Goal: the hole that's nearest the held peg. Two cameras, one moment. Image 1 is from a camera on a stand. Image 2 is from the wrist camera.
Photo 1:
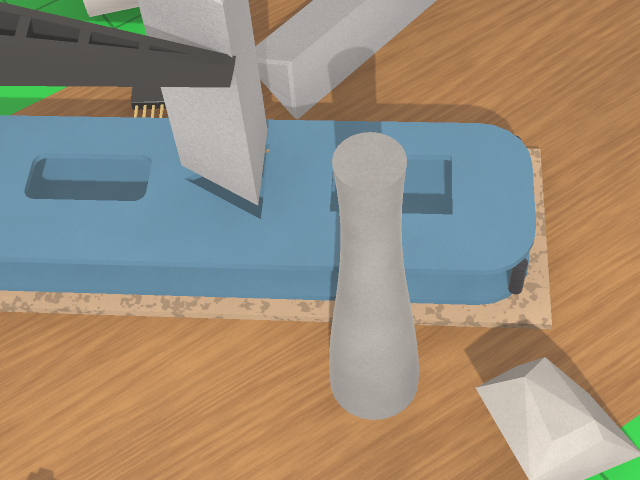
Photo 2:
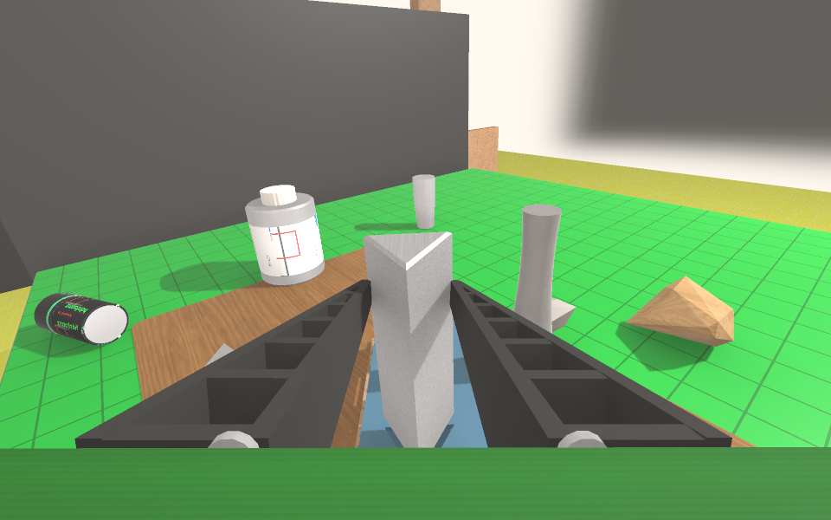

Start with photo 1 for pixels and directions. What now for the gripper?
It's lined up and straight, so slide it straight in.
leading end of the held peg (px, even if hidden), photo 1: (236, 168)
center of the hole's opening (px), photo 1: (238, 179)
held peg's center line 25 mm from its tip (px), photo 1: (227, 122)
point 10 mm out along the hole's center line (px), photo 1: (234, 162)
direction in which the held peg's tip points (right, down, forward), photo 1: [0.05, 0.56, 0.83]
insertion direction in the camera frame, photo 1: [0.05, 0.56, 0.83]
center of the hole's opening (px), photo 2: (419, 443)
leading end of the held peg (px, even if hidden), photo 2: (419, 433)
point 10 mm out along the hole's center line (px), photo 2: (418, 428)
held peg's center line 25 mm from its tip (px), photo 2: (416, 391)
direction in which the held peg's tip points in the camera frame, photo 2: [0.05, 0.91, 0.41]
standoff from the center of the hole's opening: 6.5 mm
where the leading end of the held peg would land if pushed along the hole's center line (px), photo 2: (419, 443)
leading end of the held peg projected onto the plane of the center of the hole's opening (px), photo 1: (238, 179)
